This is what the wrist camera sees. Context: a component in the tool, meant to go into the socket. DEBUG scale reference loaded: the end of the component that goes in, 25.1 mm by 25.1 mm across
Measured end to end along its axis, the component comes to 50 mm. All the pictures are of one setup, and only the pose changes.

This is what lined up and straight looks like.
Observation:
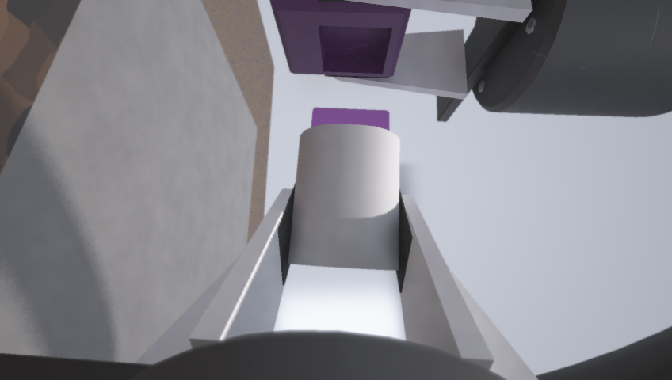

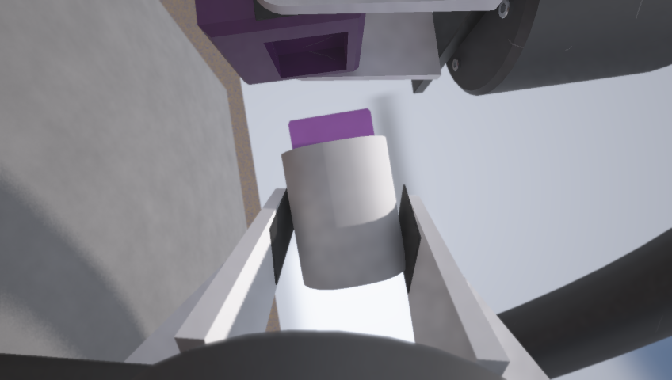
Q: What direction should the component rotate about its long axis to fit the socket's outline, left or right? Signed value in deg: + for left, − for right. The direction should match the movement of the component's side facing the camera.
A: +3.0
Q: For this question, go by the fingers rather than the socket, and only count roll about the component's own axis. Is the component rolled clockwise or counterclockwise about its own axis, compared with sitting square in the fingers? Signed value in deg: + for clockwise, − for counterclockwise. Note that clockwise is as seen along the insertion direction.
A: +4.6
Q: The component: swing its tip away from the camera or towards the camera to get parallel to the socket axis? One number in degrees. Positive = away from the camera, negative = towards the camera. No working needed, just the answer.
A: +3.1
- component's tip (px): (328, 122)

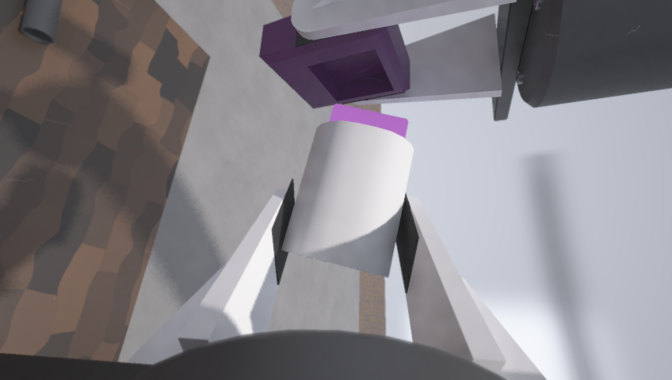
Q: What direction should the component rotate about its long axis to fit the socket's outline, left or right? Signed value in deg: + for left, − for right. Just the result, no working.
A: +24.2
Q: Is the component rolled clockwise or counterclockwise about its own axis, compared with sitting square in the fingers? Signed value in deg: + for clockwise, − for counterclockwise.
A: +0.7
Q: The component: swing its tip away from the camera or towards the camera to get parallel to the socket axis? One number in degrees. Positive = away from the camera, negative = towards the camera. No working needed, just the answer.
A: -2.0
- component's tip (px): (367, 127)

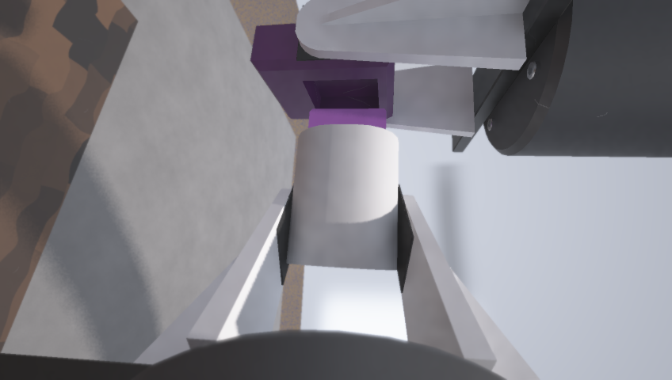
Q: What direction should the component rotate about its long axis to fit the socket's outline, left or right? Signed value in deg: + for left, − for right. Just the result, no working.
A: +3.1
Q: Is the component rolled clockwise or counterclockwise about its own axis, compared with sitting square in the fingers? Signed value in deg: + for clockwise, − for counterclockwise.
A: -5.2
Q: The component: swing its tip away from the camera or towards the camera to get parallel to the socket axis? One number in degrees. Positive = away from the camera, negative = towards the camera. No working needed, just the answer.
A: -0.2
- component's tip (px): (350, 124)

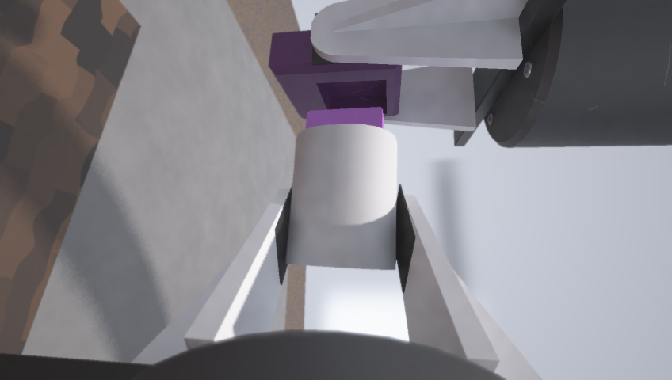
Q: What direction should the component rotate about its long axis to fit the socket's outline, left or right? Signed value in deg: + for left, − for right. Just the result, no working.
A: -1.8
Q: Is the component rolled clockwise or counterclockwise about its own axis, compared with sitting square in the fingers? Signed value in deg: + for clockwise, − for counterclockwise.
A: -10.3
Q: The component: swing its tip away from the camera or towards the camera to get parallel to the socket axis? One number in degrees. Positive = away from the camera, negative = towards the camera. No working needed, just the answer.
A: -0.5
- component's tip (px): (349, 124)

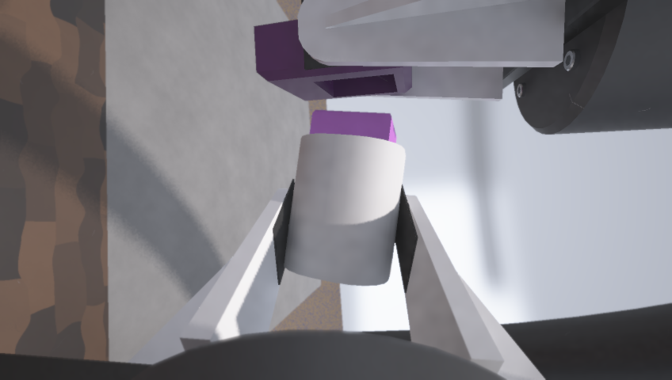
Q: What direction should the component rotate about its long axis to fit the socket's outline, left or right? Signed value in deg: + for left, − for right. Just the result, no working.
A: -0.9
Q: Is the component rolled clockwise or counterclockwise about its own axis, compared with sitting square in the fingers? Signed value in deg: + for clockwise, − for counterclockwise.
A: -13.1
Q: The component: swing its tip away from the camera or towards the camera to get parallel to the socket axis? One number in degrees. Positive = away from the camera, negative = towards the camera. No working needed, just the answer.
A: -9.1
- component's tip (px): (358, 122)

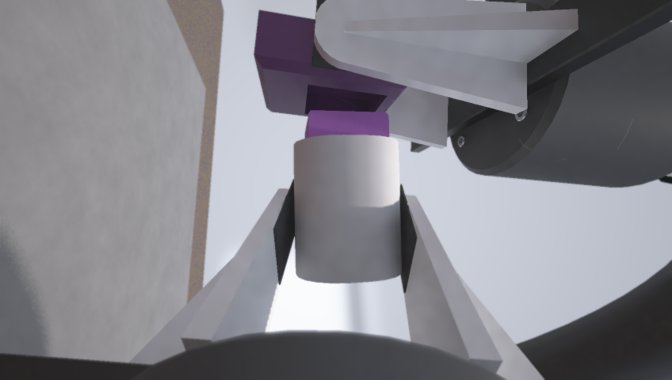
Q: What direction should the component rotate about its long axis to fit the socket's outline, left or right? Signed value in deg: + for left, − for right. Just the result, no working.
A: +0.5
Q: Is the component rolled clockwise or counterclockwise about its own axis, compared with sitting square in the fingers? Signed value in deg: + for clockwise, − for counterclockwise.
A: +10.7
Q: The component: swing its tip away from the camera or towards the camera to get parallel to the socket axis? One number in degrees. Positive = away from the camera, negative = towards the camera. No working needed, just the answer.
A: +3.8
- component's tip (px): (342, 122)

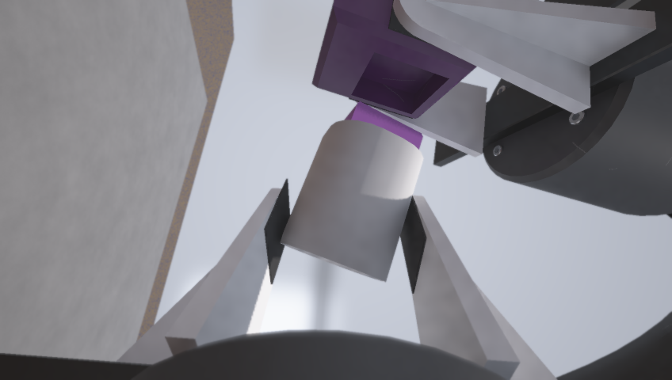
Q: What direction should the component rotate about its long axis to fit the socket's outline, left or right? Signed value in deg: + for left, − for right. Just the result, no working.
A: +3.8
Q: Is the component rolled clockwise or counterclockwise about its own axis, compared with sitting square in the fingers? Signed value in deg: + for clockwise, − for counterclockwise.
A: +18.8
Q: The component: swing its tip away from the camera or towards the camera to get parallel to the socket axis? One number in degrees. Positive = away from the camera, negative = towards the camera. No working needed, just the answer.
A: -1.8
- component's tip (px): (376, 130)
